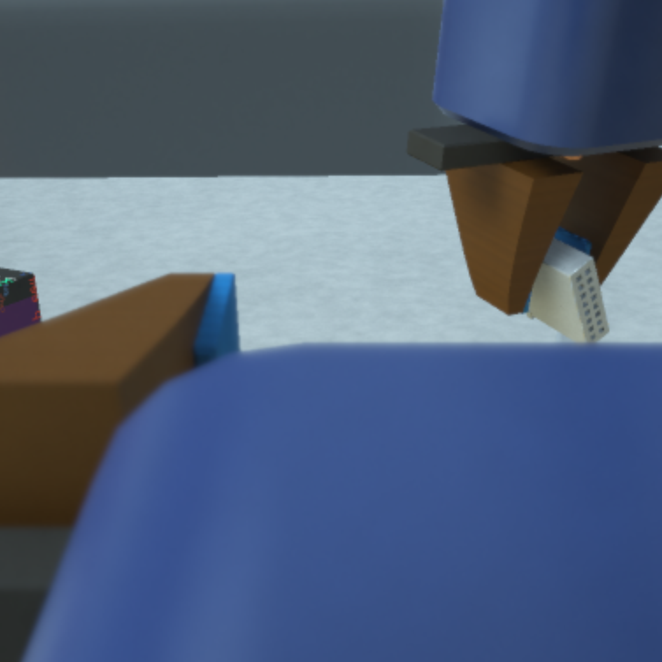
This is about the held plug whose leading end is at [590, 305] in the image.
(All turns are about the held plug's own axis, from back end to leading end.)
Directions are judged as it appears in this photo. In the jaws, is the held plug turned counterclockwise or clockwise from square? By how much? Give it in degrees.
counterclockwise, 28°
